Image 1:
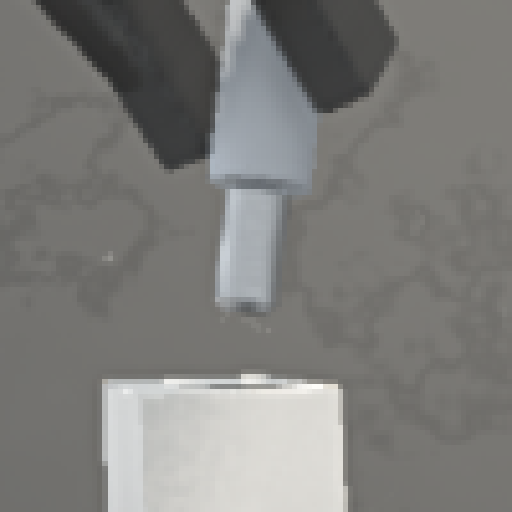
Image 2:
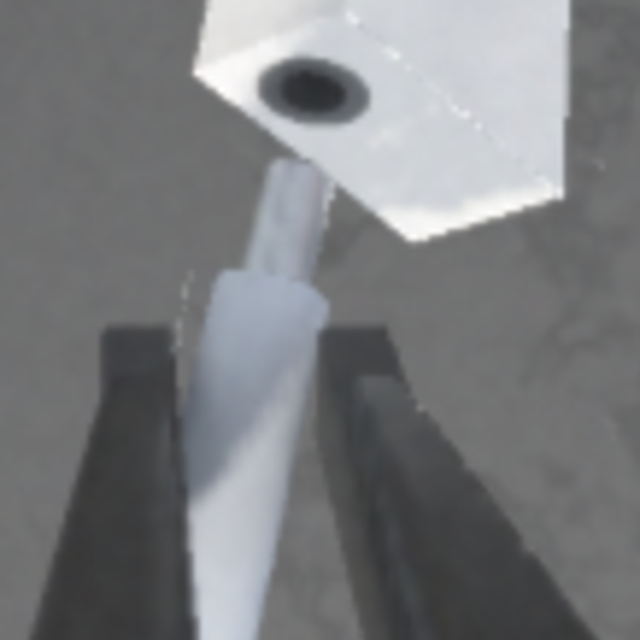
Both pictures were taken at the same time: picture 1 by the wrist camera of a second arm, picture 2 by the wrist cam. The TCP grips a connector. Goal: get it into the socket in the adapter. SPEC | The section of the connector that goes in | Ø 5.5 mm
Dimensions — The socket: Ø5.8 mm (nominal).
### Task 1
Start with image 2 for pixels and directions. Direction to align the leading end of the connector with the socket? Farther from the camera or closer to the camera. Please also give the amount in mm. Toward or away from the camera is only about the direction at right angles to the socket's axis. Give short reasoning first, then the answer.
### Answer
Image 2: tip at (302, 167), socket at (312, 92)
Image 1: tip at (245, 311), socket at (237, 387)
Let g be the gap along the axis, d the offset away from image 2's camera, and s the offset to the right in image 2
s ≈ 0.1 mm
In image 2 it looks 6.2 mm out along the axis: 0.81 g + 0.58 d = 6.2
In image 1 it looks 6.4 mm out along the axis: 1.0 g + 0.03 d + 0.02 s = 6.4
Solving: g = 6.3 mm, d = 1.8 mm
So: 1.8 mm closer
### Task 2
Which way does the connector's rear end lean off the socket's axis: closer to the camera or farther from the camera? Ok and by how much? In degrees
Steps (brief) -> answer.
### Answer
Tip at (302, 167)
30 mm back along its center line: (213, 538)
If it were straight, that would be at (248, 526)
The difference has a component of 25.1 px farther from the camera
At about 5.47 px/mm, that's 25.1 / 5.47 = 4.6 mm
Its rear end leans asin(4.6 / 30) = 9° that way, so its tip points closer to the camera
So: 9° farther
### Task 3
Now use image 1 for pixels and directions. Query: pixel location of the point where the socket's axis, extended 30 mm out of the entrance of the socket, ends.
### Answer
(223, 35)
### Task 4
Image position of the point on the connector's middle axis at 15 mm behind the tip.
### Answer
(264, 141)
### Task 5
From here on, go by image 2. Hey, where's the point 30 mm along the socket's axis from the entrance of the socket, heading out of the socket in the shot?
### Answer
(261, 430)
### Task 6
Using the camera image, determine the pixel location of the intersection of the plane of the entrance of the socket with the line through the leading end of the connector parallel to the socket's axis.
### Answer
(311, 104)
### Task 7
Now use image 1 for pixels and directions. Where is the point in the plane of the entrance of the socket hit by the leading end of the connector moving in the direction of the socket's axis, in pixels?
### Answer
(247, 386)
